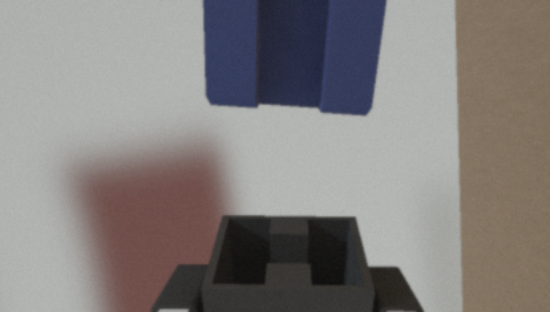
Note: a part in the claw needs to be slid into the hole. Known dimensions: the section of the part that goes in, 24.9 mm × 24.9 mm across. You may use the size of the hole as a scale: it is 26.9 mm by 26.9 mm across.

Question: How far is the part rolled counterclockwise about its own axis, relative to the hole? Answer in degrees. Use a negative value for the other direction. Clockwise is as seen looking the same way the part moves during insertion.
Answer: 0

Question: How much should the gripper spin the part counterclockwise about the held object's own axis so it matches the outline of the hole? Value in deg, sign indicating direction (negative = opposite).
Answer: 0

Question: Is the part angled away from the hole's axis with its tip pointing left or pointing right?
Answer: left

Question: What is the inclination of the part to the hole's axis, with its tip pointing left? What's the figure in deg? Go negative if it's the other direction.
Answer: 3

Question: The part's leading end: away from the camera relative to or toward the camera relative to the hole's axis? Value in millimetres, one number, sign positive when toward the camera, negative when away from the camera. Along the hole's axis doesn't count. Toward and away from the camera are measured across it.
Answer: -4.8

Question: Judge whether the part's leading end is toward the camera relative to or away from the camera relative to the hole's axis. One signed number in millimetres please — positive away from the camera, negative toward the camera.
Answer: 4.8

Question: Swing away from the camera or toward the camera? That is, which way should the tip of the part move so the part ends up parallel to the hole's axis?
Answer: away

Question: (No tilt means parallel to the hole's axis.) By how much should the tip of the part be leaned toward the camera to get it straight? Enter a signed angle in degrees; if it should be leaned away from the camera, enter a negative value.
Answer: -8°
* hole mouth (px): (288, 248)
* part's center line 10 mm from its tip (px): (292, 36)
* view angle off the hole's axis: 61°

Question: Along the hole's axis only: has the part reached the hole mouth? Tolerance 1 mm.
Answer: no
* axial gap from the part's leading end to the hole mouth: 25.6 mm
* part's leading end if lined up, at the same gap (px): (290, 110)
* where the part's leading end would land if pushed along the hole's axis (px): (288, 236)
